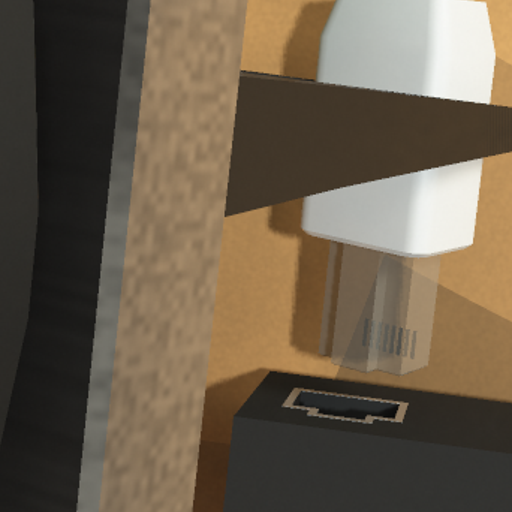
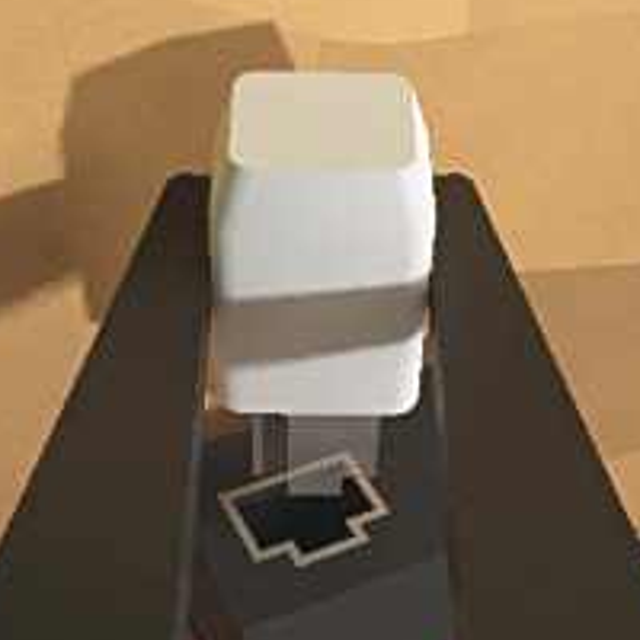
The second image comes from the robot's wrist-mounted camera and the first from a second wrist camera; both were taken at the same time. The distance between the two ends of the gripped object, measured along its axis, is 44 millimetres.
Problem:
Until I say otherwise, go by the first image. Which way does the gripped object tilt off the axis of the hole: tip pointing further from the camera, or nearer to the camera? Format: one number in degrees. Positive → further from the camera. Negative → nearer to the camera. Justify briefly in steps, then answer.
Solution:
If it were straight, the gripped object would be seen about 77° from end-on
It's seen about 74° from end-on
Its tail end leans 77 - 74 = 3° nearer to the camera, so its tip points further from the camera
Answer: 3
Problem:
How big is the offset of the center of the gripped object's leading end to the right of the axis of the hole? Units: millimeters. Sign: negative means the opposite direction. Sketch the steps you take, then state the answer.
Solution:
Tip at x=373, y=361, hole at x=346, y=404
Gap along the axis ≈ 5.2 mm
Pushed straight in, it lands at x=368, y=402
Its miss has a component of 20.9 px to the right
Scale that way ≈ 8.29 px/mm
Offset = 20.9 / 8.29 = 2.5 mm
Answer: 2.5
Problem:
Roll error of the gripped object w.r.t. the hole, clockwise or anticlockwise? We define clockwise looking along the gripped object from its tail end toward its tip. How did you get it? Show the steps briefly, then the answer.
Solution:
Across its tip, its midline runs from x=333, y=350 to x=414, y=372
Matched to the hole, that would run from x=325, y=354 to x=420, y=367
So it's rolled about 26° clockwise
Answer: clockwise
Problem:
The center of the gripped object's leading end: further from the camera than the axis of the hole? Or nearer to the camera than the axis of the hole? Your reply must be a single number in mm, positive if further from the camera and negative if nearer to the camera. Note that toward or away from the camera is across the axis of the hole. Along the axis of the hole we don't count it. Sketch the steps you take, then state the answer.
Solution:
The first image: tip at x=373, y=361, hole at x=346, y=404
The second image: tip at x=314, y=450, hole at x=303, y=505
Let g be the gap along the axis, d the offset away from the first image's camera, and s the offset to the right in the first image
s ≈ 2.5 mm
In the first image it looks 5.5 mm out along the axis: 0.97 g + 0.26 d = 5.5
In the second image it looks 5.5 mm out along the axis: 0.59 g + 0.7 d + 0.4 s = 5.5
Solving: g = 5.1 mm, d = 2.1 mm
Answer: 2.1
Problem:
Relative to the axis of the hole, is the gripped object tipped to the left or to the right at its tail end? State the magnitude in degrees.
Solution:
0°
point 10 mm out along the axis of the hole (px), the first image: x=356, y=323
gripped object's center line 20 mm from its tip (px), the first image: x=391, y=198
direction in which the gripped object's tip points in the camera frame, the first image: [-0.12, 0.98, 0.14]
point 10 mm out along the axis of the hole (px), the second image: x=302, y=444
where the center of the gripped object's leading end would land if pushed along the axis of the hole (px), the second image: x=314, y=481
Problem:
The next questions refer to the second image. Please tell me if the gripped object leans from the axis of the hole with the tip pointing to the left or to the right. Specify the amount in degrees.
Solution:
1° left
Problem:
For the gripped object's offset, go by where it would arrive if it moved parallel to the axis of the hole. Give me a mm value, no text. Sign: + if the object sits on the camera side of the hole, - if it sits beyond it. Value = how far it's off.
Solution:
-3.0
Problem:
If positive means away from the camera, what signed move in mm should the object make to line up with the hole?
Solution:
-3.0 mm
